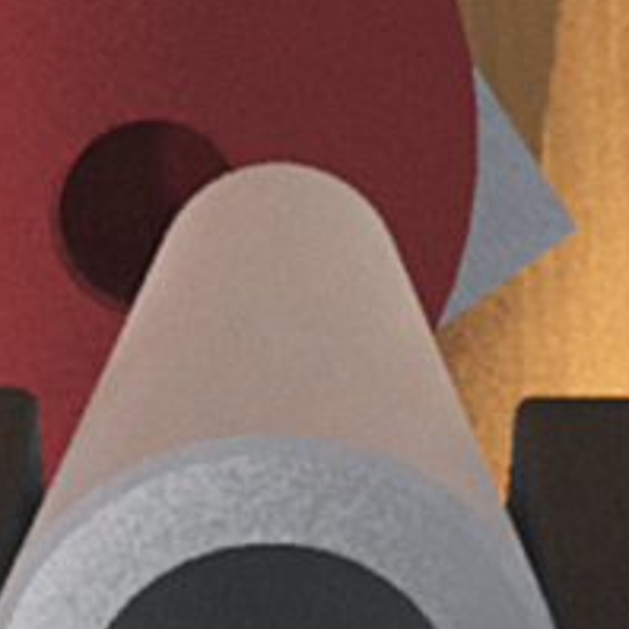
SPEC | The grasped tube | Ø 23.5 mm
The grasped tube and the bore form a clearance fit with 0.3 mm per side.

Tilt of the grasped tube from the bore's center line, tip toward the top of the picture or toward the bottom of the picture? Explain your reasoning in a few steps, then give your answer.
Tip at [278, 288]
50 mm back along its center line: [276, 381]
If it were straight, that would be at [381, 397]
The difference has a component of 17.5 px toward the top of the picture
At about 13.34 px/mm, that's 17.5 / 13.34 = 1.3 mm
Its rear end leans asin(1.3 / 50) = 1° that way, so its tip points toward the bottom of the picture
Answer: Down
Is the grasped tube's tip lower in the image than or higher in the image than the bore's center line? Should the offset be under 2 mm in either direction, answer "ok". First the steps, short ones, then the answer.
Tip at [278, 288], bore at [152, 215]
Gap along the axis ≈ 74.3 mm
Pushed straight in, it lands at [189, 194]
Its miss has a component of 20.0 px toward the top of the picture
Scale that way ≈ 7.83 px/mm
Offset = 20.0 / 7.83 = 2.6 mm
Answer: Higher
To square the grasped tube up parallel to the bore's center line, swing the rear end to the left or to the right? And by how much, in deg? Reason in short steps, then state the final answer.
Tip at [278, 288]
50 mm back along its center line: [276, 381]
If it were straight, that would be at [381, 397]
The difference has a component of 103.9 px to the left
At about 13.38 px/mm, that's 103.9 / 13.38 = 7.8 mm
Its rear end leans asin(7.8 / 50) = 9° that way, so its tip points to the right
Answer: 9° right
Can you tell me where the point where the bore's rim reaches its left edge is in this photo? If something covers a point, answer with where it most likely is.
[59, 216]
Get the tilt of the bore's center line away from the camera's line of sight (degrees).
9
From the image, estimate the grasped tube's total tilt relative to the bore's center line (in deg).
9
